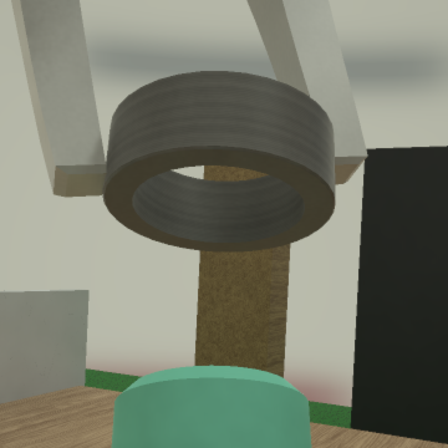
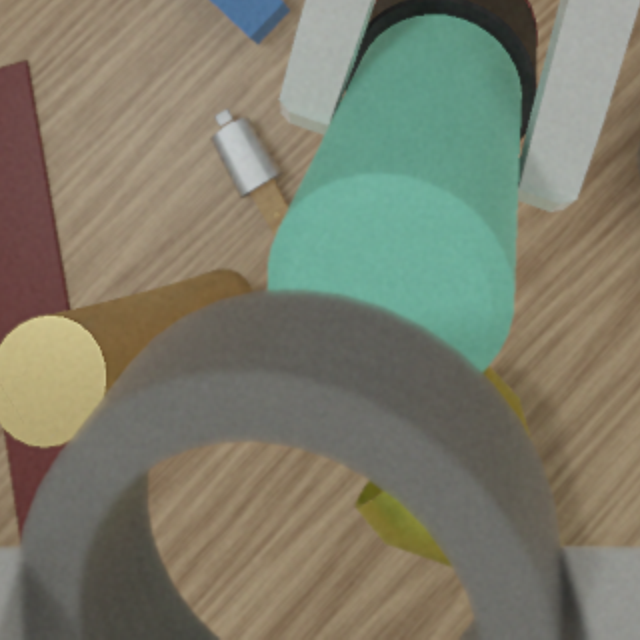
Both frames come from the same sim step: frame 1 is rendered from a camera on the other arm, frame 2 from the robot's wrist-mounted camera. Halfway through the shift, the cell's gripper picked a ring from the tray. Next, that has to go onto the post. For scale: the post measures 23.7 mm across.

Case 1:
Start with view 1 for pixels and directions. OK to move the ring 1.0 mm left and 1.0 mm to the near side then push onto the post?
No. Swing the ring's back end 2.8 deg left and 5.4 deg to the far side, pivoting on its leading end. Then make that move, and slide it straight on.
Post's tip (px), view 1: (211, 390)
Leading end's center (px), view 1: (218, 208)
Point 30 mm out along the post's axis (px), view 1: (211, 186)
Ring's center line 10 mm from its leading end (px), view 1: (221, 148)
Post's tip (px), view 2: (385, 301)
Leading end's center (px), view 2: (314, 518)
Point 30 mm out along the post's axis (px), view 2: (322, 548)
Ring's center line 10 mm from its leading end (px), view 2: (277, 626)
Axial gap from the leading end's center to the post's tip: 26.8 mm
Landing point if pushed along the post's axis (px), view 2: (372, 306)
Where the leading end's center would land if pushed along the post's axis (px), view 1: (219, 392)
